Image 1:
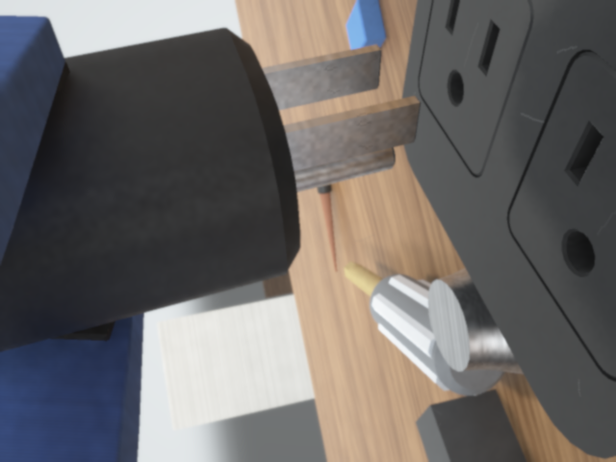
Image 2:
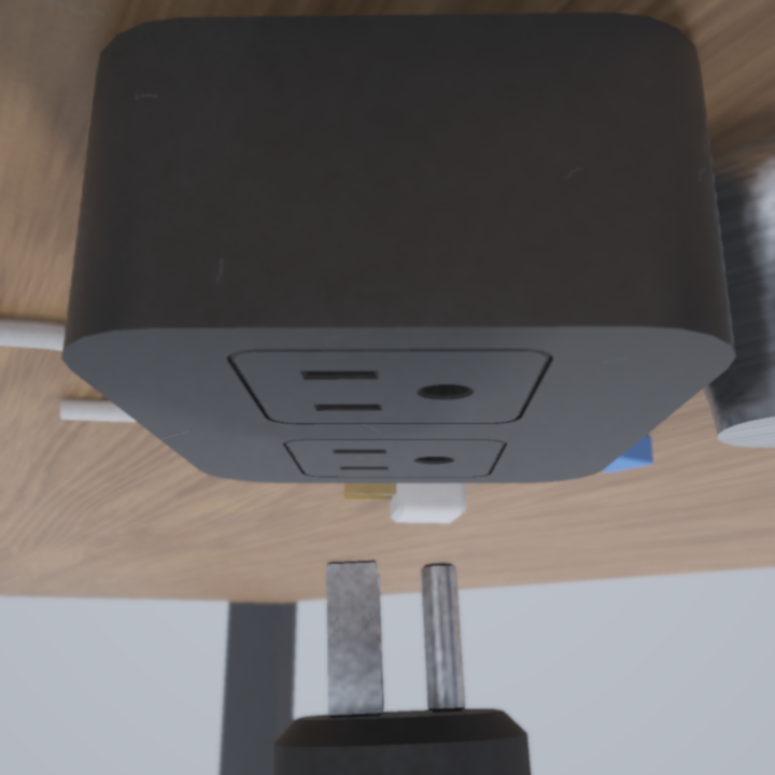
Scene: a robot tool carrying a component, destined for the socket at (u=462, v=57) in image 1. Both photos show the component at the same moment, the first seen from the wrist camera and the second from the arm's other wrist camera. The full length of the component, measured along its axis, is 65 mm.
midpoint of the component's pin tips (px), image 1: (394, 121)
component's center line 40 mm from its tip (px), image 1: (109, 187)
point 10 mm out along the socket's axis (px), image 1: (405, 65)
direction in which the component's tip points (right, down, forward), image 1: [0.96, -0.25, 0.16]
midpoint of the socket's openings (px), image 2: (395, 460)
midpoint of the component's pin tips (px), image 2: (393, 566)
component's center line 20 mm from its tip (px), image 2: (400, 731)
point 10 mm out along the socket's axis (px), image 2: (395, 526)
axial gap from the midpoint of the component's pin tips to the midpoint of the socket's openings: 17 mm
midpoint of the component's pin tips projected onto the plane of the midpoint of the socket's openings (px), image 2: (393, 440)
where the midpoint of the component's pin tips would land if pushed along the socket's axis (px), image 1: (502, 105)

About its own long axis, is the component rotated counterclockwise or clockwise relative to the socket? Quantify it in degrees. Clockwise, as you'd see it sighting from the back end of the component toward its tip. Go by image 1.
clockwise, 0.5°

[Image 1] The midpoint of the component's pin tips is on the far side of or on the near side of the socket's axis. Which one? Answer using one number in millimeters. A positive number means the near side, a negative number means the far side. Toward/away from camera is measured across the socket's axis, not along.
11

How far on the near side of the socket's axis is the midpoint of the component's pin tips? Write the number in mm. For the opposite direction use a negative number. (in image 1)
11

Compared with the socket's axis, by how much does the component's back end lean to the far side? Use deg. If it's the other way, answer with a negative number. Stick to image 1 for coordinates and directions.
-1.3

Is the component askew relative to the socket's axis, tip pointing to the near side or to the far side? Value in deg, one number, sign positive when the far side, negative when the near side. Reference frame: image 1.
1.3

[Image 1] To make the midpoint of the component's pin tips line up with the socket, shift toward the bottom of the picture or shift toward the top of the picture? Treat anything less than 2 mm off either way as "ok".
up

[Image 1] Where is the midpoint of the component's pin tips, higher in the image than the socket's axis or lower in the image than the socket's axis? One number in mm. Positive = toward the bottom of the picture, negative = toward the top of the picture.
8

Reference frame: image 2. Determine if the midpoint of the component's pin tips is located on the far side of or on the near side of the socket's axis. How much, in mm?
near side, 14 mm

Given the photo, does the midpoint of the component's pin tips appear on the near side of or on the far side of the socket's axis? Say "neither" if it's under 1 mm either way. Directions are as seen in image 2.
near side
